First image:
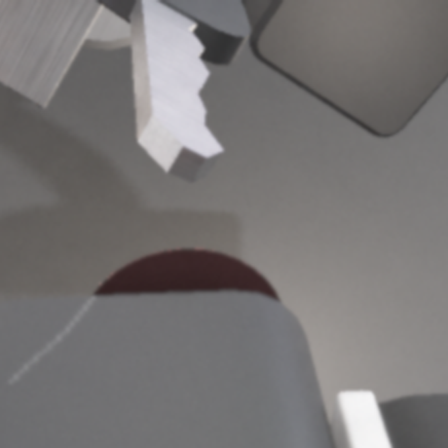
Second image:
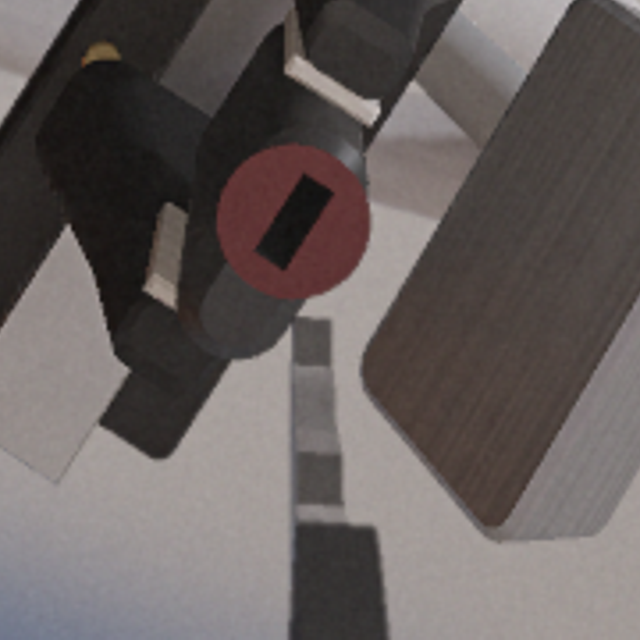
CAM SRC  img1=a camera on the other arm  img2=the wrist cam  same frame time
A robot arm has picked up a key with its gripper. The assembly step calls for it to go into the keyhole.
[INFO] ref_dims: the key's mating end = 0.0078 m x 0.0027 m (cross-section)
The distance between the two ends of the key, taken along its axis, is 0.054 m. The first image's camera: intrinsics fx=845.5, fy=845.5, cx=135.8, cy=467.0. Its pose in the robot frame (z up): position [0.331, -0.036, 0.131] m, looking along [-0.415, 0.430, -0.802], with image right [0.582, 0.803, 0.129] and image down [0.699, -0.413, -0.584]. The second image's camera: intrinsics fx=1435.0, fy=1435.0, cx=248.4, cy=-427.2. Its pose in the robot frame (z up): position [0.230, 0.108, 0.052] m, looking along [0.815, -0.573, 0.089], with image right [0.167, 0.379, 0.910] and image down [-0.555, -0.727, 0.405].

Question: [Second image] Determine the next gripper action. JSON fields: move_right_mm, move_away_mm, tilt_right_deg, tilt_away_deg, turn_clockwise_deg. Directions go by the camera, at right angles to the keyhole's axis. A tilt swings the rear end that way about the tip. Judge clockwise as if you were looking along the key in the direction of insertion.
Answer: {"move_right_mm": -1.0, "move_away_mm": 1.7, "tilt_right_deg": 0, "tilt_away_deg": 0, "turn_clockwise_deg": 29}
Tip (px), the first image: [186, 164]
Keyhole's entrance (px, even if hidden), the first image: [182, 337]
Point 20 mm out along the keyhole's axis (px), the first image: [166, 184]
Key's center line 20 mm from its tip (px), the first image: [172, 66]
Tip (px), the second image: [310, 340]
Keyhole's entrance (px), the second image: [294, 221]
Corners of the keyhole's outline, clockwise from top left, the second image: [303, 172], [335, 192], [284, 271], [253, 251]
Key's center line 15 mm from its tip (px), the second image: [315, 466]
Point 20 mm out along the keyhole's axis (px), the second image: [296, 339]
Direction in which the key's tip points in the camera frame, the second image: [0.02, 0.01, 1.00]
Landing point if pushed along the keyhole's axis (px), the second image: [305, 202]
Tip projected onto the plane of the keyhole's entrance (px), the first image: [211, 337]

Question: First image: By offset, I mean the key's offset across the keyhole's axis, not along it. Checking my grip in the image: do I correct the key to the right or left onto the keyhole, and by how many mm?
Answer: Left, 1.9 mm

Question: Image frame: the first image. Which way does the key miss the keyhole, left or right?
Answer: right
